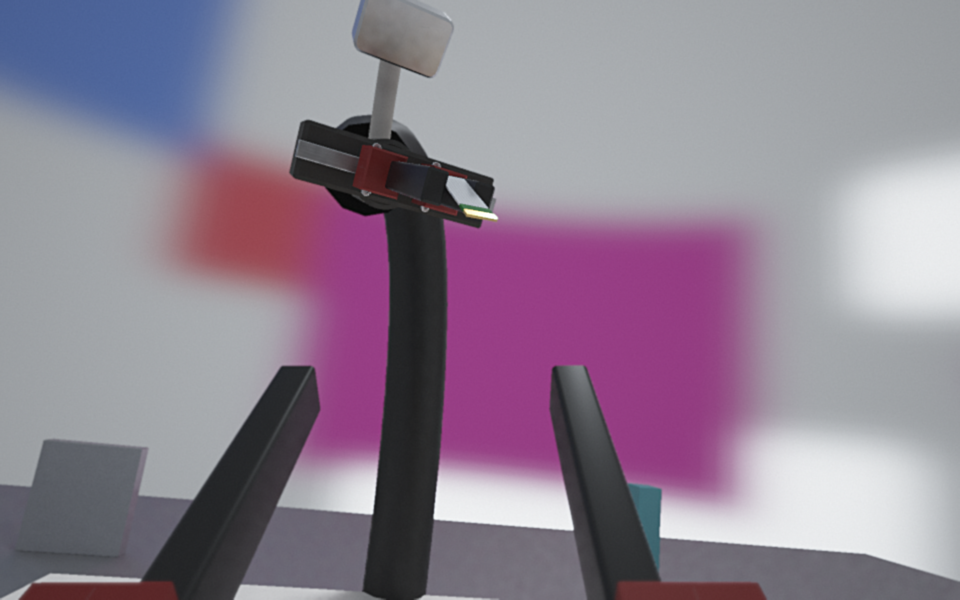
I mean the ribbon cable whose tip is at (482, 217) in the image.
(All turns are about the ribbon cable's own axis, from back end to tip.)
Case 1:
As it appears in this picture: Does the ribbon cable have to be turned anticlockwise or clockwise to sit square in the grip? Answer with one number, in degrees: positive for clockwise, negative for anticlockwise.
5.0
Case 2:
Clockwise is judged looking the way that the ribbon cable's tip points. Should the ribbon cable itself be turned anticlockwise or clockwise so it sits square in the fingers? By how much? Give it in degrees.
5.0° anticlockwise
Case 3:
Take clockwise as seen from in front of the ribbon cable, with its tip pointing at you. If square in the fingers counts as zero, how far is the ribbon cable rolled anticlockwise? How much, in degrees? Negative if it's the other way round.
5.0
